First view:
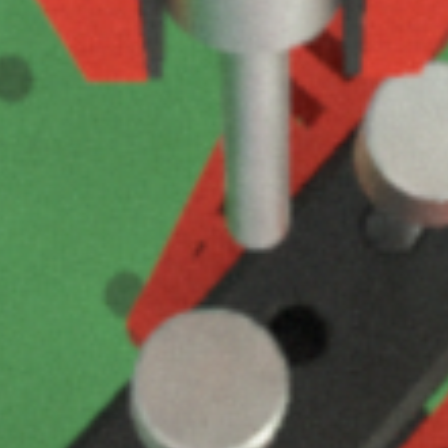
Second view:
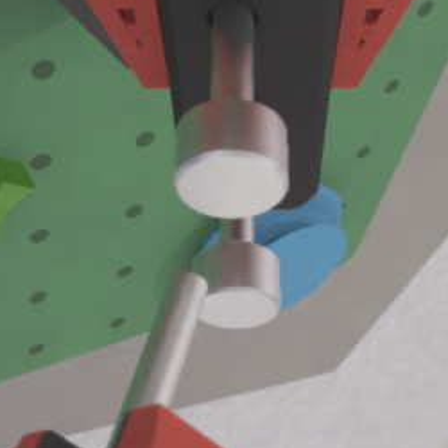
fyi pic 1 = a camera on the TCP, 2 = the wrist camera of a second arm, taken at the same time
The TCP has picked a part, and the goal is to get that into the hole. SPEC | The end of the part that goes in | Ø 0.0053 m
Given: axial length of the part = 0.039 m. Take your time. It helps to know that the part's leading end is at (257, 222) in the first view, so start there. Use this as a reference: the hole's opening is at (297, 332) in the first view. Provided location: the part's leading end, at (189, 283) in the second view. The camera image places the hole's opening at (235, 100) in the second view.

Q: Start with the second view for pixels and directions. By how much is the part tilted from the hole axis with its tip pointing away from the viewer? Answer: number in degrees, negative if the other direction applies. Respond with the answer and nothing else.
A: 7

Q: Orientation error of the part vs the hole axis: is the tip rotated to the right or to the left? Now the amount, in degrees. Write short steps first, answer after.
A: Tip at (189, 283)
10 mm back along its center line: (167, 345)
If it were straight, that would be at (186, 352)
The difference has a component of 18.8 px to the left
At about 7.91 px/mm, that's 18.8 / 7.91 = 2.4 mm
Its rear end leans asin(2.4 / 10) = 14° that way, so its tip points to the right
=> 14 degrees right

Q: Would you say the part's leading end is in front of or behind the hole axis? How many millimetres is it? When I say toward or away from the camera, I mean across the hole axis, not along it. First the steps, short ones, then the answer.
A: The second view: tip at (189, 283), hole at (235, 100)
The first view: tip at (257, 222), hole at (297, 332)
Let g be the gap along the axis, d the offset away from the second view's camera, and s the offset to the right in the second view
s ≈ -5.9 mm
In the second view it looks 24.1 mm out along the axis: 0.75 g + 0.66 d + 0.02 s = 24.1
In the first view it looks 7.6 mm out along the axis: 0.27 g - 0.88 d - 0.38 s = 7.6
Solving: g = 29.6 mm, d = 3.0 mm
=> 3.0 mm behind
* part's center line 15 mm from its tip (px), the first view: (255, 118)
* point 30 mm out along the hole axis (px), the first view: (331, 242)
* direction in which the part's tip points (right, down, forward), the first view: [-0.01, 0.48, 0.88]
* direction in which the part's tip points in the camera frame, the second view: [0.22, -0.76, 0.61]
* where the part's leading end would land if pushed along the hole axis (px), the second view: (196, 112)
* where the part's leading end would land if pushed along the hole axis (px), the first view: (234, 313)
